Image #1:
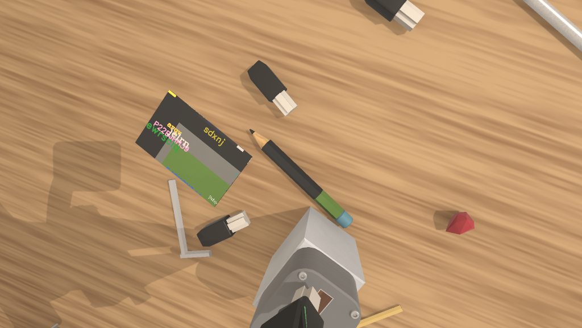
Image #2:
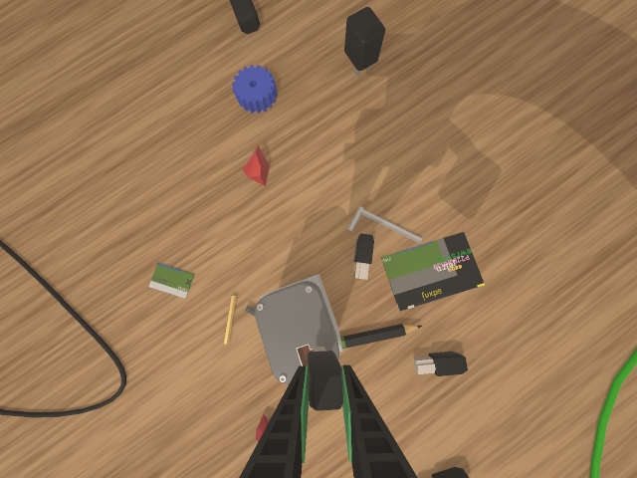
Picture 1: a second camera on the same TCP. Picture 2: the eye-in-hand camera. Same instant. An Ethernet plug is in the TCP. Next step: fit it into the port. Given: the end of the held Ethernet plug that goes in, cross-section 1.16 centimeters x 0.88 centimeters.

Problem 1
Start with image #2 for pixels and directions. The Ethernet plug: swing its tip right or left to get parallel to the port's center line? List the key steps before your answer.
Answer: Tip at (318, 357)
30 mm back along its center line: (324, 379)
If it were straight, that would be at (316, 382)
The difference has a component of 7.0 px right
At about 2.28 px/mm, that's 7.0 / 2.28 = 3.1 mm
Its back end leans asin(3.1 / 30) = 6° that way, so its tip points left
Final answer: Right
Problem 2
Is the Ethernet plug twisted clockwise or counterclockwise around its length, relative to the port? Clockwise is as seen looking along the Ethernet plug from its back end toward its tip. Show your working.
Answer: Across its tip, its midline runs from (311, 357) to (326, 357)
Matched to the port, that would run from (311, 360) to (326, 354)
So it's rolled about 18° clockwise
Final answer: Clockwise
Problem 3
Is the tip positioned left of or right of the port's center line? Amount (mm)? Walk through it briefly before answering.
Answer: Tip at (318, 357), port at (305, 357)
Gap along the axis ≈ 4.8 mm
Pushed straight in, it lands at (319, 354)
Its miss has a component of 12.8 px right
Scale that way ≈ 1.7 px/mm
Offset = 12.8 / 1.7 = 7.5 mm
Final answer: Right, 7.5 mm
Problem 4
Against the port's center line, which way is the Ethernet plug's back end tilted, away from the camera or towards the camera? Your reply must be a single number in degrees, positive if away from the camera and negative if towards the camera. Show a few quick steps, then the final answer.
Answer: Tip at (318, 357)
30 mm back along its center line: (324, 379)
If it were straight, that would be at (316, 382)
The difference has a component of 4.2 px towards the camera
At about 2.41 px/mm, that's 4.2 / 2.41 = 1.7 mm
Its back end leans asin(1.7 / 30) = 3° that way, so its tip points away from the camera
Final answer: -3
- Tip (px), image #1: (306, 297)
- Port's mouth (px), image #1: (319, 302)
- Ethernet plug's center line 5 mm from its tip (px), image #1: (305, 303)
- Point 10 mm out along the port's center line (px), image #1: (318, 316)
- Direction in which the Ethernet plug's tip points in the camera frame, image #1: [0.22, -0.07, 0.97]
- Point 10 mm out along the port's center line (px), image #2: (304, 363)
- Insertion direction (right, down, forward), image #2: [0.03, 0.13, 0.99]
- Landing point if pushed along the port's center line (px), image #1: (307, 291)
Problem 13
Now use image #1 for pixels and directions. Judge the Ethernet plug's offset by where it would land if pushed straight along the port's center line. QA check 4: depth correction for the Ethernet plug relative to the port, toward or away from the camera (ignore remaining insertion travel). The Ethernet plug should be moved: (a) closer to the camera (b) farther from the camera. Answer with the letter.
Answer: b
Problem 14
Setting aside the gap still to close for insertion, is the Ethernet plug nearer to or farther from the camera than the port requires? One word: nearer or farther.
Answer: nearer
